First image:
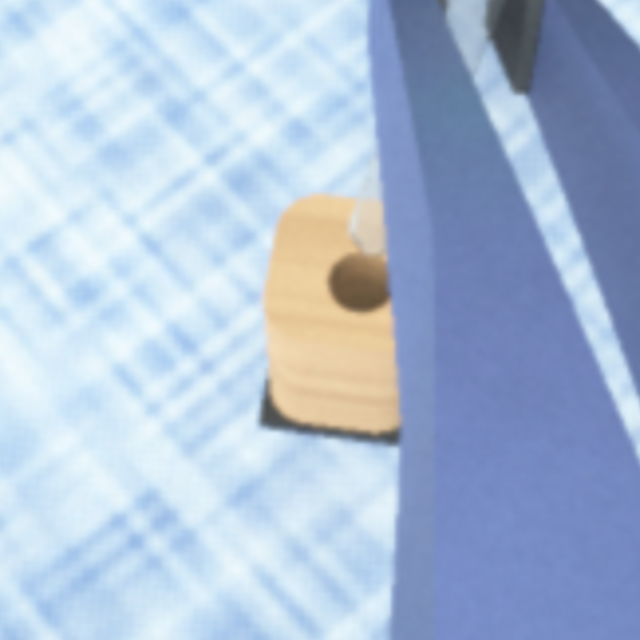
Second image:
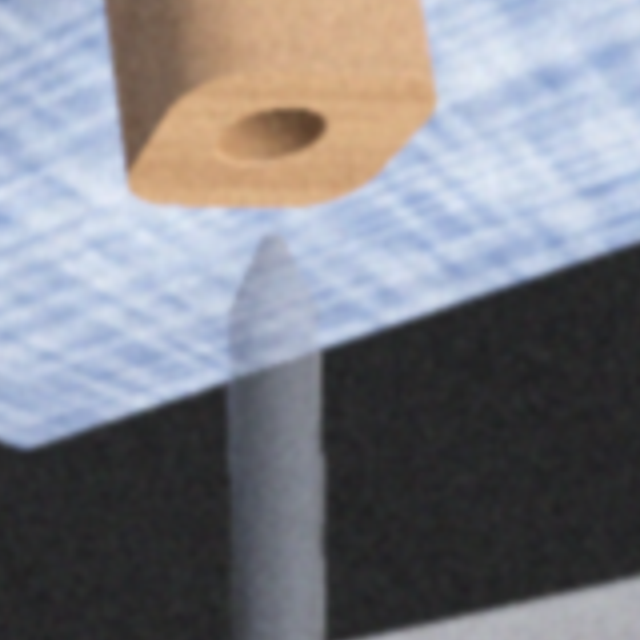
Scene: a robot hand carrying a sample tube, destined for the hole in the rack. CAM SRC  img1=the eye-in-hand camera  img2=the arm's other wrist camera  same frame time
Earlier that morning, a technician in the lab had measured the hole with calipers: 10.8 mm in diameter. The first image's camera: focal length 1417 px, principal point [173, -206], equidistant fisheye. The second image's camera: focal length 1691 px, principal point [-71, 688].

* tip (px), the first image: [369, 249]
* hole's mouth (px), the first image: [362, 281]
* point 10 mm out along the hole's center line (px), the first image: [364, 257]
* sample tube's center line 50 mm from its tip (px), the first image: [431, 90]
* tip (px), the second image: [272, 238]
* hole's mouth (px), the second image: [270, 137]
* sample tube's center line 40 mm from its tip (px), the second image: [278, 626]
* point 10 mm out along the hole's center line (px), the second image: [284, 229]
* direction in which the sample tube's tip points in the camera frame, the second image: [0.03, -0.98, 0.20]
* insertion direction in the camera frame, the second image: [-0.09, -0.98, 0.20]
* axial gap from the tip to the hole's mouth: 10.3 mm
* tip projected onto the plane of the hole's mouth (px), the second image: [259, 144]
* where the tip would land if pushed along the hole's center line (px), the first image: [367, 273]

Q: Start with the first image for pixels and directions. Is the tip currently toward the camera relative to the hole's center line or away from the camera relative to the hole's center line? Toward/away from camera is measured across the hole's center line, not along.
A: away

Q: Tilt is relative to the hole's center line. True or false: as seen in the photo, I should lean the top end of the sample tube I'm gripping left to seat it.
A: True

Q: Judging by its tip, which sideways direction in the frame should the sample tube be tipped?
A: Right

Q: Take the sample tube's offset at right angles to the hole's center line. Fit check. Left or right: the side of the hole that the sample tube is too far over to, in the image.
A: Right

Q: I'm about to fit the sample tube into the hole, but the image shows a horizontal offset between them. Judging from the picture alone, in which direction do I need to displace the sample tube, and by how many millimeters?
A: Left, 0.8 mm.
